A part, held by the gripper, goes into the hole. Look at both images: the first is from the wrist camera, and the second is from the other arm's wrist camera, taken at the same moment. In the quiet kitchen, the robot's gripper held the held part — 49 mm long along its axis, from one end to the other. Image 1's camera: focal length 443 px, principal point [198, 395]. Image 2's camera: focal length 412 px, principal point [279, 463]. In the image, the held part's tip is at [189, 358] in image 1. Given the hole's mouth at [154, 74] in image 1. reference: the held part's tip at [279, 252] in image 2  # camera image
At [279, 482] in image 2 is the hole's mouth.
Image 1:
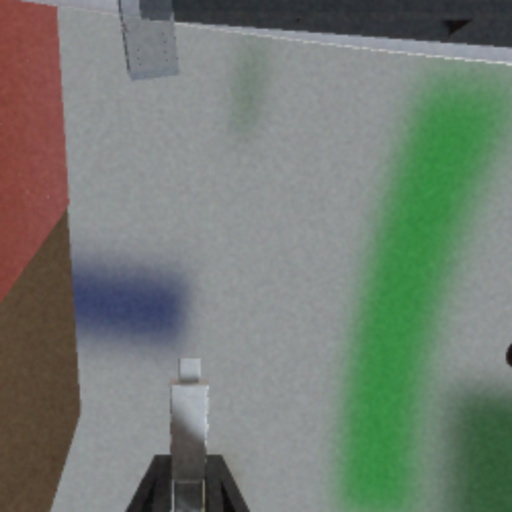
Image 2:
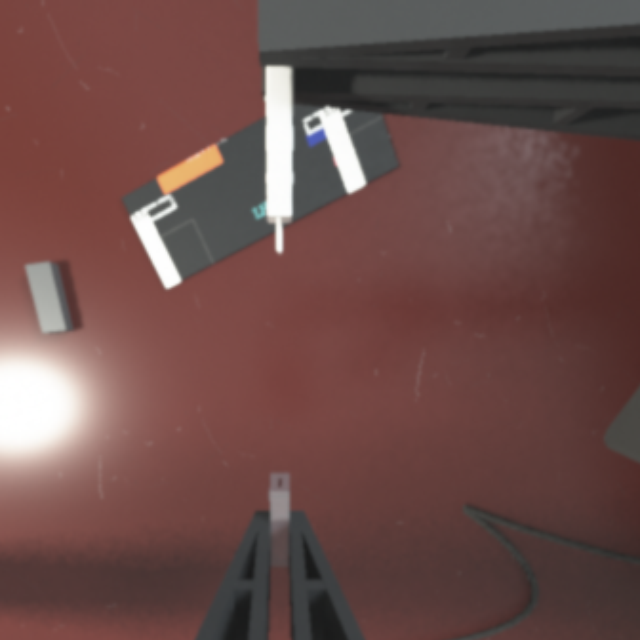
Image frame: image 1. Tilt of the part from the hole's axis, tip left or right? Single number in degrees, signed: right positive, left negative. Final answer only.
7.2
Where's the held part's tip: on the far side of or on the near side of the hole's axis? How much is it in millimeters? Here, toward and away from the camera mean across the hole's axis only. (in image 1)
Far side, 0.1 mm
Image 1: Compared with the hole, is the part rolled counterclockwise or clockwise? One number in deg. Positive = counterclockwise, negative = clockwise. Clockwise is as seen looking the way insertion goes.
0.0
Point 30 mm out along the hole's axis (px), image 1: [177, 261]
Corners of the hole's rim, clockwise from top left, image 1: [141, 75], [167, 71], [167, 73], [141, 76]
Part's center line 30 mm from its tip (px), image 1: [188, 479]
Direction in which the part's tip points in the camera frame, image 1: [0.02, -0.92, -0.39]
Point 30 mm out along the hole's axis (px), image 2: [279, 358]
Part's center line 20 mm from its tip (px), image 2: [279, 117]
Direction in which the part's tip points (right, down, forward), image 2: [0.00, 0.93, 0.37]
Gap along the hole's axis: 49.5 mm
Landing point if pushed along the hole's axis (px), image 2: [279, 482]
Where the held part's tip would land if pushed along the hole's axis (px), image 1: [154, 74]
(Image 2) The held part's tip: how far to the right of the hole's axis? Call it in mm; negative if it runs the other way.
-0.1
